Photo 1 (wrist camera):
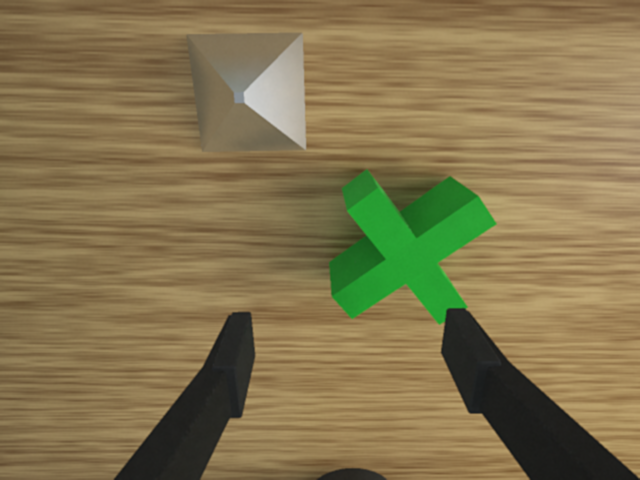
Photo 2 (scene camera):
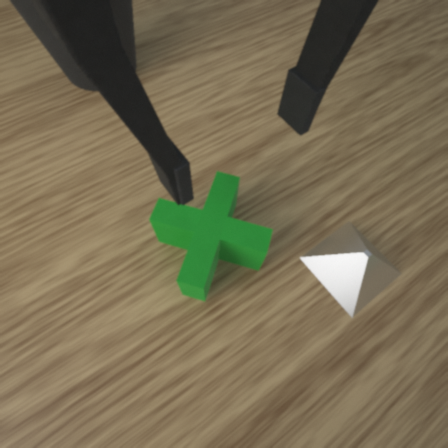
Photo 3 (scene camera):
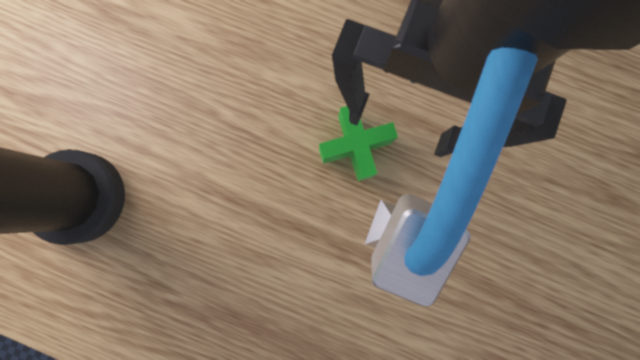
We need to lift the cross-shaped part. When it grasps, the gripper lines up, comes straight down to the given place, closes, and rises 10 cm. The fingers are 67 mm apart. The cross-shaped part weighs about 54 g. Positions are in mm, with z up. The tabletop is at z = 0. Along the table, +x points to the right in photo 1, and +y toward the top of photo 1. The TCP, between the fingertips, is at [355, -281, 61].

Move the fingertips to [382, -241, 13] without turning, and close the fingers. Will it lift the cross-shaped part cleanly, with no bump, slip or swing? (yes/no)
yes

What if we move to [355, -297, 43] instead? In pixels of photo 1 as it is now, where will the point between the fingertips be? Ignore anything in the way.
[343, 338]

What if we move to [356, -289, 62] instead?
[351, 352]

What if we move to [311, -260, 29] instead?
[236, 244]
